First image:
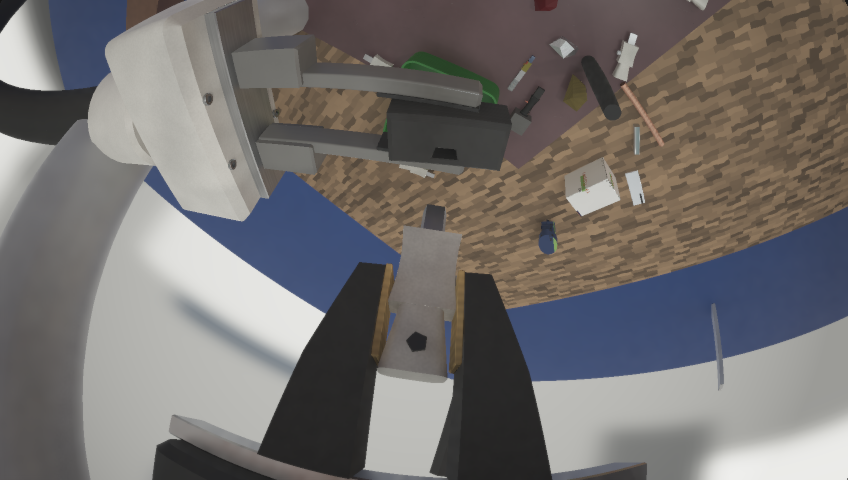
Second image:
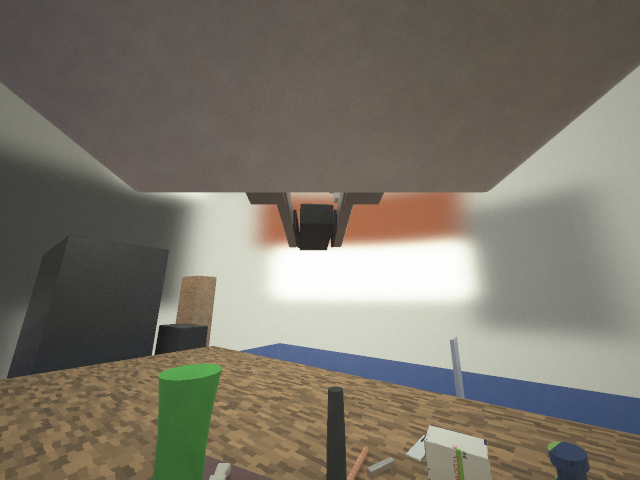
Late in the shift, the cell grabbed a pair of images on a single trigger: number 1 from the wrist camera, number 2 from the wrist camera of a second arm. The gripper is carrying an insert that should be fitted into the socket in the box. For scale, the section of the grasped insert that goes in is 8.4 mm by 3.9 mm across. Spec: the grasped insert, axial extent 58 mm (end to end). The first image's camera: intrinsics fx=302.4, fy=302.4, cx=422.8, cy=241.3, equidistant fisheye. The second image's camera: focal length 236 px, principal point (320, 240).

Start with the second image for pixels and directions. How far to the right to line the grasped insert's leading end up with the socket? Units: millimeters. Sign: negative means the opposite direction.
-13
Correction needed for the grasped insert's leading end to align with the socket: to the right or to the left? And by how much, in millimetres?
13 mm left
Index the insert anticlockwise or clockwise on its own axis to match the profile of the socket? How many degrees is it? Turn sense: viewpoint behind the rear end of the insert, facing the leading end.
3° anticlockwise
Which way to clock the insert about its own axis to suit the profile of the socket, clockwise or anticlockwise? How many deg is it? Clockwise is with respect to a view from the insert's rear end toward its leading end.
3° anticlockwise
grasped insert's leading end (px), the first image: (435, 208)
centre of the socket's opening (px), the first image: (444, 154)
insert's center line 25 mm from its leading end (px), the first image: (427, 269)
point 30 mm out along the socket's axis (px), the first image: (440, 217)
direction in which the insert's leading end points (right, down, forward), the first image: [0.13, -0.80, 0.58]
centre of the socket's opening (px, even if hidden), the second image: (320, 218)
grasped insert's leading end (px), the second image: (336, 200)
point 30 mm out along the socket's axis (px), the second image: (319, 186)
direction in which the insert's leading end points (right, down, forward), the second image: [0.02, 0.92, -0.40]
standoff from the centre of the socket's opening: 16 mm
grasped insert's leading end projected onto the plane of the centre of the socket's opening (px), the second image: (337, 218)
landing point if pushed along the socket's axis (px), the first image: (438, 179)
